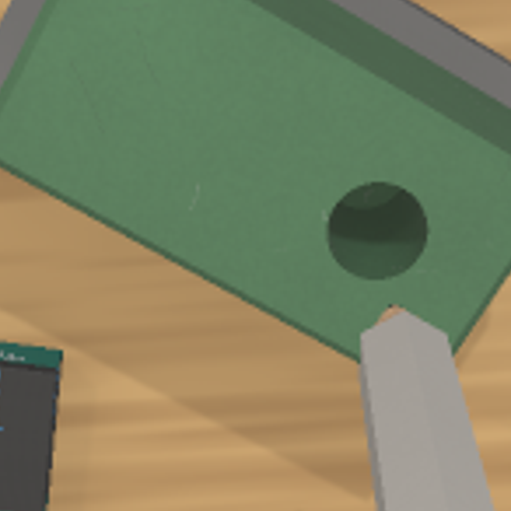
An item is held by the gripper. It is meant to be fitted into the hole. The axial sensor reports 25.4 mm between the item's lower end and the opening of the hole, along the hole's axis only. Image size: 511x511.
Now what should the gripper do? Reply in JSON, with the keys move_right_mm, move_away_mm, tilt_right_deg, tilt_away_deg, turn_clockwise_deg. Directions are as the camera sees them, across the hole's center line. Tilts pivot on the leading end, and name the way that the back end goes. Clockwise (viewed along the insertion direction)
{"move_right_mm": -0.1, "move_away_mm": 0.0, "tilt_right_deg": 0, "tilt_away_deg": 0, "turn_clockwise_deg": 0}
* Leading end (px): (392, 308)
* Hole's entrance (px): (377, 231)
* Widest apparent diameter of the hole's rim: 102 px
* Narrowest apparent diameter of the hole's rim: 96 px
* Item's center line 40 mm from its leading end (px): (427, 482)
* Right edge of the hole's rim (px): (427, 221)
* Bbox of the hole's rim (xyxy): [327, 182, 427, 279]
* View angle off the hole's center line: 18°
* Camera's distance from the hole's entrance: 19.4 cm
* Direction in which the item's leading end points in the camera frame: [0.01, -0.45, 0.89]
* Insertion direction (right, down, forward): [0.01, -0.45, 0.89]
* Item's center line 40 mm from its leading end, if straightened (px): (427, 482)
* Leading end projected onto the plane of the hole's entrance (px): (377, 231)
